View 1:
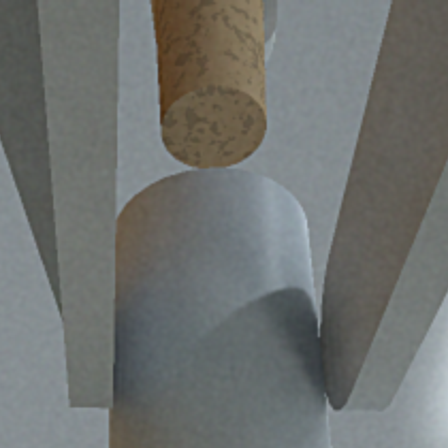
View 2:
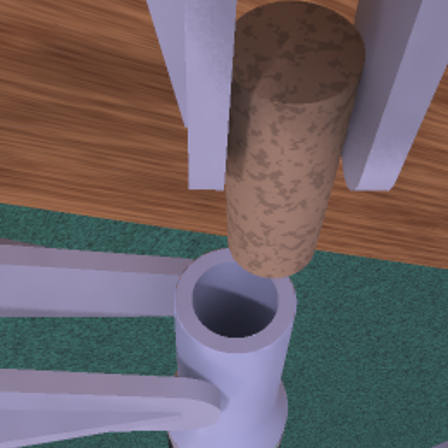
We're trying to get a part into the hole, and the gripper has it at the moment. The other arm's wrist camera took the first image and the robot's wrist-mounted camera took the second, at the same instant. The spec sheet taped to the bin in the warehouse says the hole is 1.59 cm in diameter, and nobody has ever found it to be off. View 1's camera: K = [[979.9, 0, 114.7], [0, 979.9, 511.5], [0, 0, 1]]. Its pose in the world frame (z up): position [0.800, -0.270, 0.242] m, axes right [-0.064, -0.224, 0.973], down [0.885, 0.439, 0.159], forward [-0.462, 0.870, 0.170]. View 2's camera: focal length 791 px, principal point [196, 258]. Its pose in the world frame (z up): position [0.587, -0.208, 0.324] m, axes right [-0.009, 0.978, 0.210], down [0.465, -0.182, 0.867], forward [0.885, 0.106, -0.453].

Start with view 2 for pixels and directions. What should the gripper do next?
Move the part 5 mm left and 1 mm to the far side. Then guide it straight in.
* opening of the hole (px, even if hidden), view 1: [208, 239]
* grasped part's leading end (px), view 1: [213, 129]
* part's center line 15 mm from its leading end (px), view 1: [210, 50]
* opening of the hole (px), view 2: [235, 298]
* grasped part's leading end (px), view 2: [271, 239]
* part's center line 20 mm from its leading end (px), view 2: [280, 161]
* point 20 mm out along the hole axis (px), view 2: [240, 240]
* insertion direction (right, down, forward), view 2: [0.00, 0.51, 0.86]
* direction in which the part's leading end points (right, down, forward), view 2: [0.02, 0.51, 0.86]
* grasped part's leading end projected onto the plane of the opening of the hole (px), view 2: [261, 308]
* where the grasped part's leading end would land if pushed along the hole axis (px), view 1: [220, 267]
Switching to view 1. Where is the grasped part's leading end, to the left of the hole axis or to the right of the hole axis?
right
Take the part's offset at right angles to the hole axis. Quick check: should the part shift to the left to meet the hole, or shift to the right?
It should shift to the left.
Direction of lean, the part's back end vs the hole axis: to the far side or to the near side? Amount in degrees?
1° to the near side
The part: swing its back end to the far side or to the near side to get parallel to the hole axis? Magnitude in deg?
1° to the far side
